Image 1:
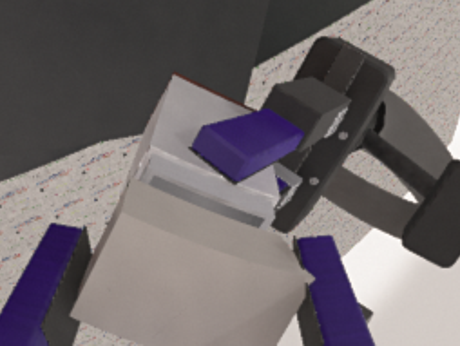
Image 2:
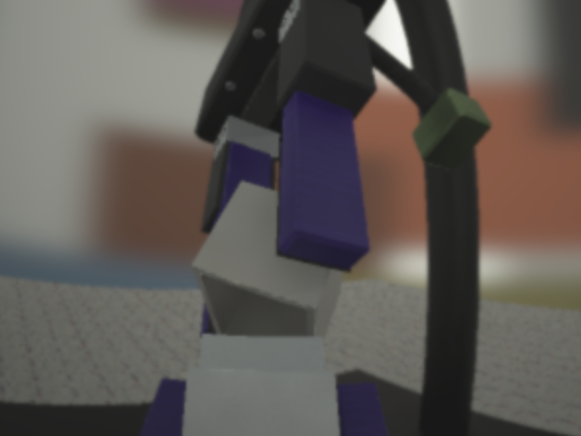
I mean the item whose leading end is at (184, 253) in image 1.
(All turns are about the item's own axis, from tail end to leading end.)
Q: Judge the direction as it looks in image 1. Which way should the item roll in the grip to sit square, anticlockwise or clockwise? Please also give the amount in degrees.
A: 25 degrees anticlockwise

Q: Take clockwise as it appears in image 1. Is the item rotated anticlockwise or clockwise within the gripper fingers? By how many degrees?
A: 25 degrees clockwise

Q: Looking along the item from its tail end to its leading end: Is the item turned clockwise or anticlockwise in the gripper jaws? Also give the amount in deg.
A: 25 degrees clockwise

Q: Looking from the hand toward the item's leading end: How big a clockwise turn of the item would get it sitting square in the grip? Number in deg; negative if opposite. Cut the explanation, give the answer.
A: -25
